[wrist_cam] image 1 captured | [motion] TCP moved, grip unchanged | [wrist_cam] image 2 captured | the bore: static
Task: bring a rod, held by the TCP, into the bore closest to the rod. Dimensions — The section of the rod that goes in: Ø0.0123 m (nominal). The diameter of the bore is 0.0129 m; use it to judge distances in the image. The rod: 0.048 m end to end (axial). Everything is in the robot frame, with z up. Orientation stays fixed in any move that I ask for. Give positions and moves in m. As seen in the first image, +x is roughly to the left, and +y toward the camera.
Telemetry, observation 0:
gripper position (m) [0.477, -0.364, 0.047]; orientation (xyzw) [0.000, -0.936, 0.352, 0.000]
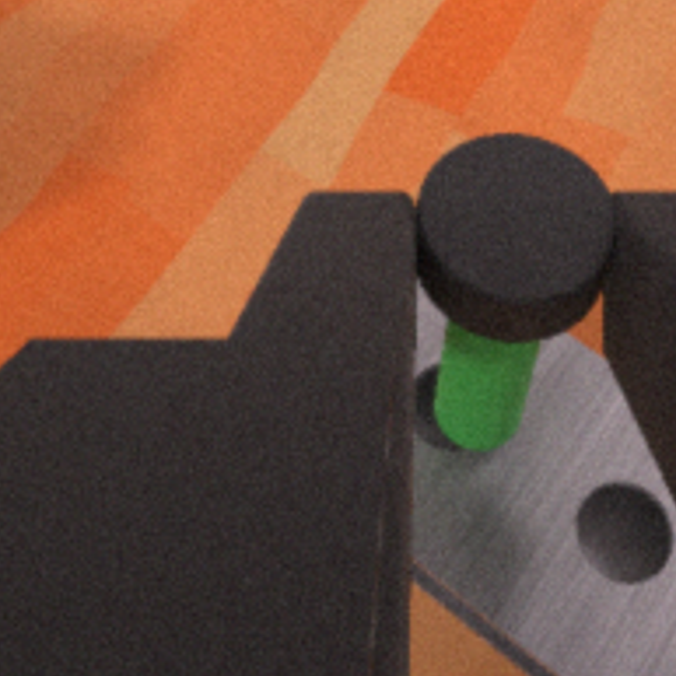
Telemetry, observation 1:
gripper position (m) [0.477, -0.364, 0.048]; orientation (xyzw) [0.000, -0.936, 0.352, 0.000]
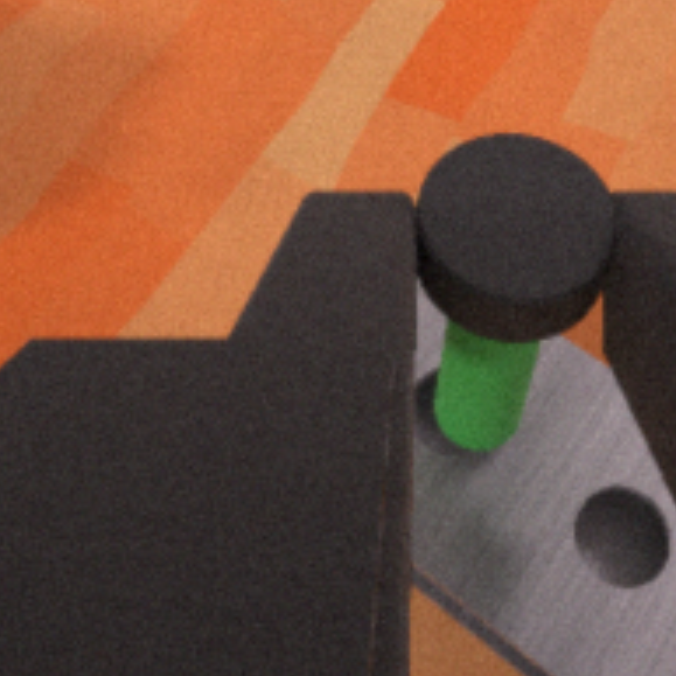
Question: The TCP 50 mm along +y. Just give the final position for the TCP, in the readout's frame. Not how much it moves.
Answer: [0.477, -0.314, 0.048]
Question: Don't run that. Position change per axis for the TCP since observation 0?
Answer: [0.000, 0.000, 0.001]
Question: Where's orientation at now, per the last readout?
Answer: [0.000, -0.936, 0.352, 0.000]
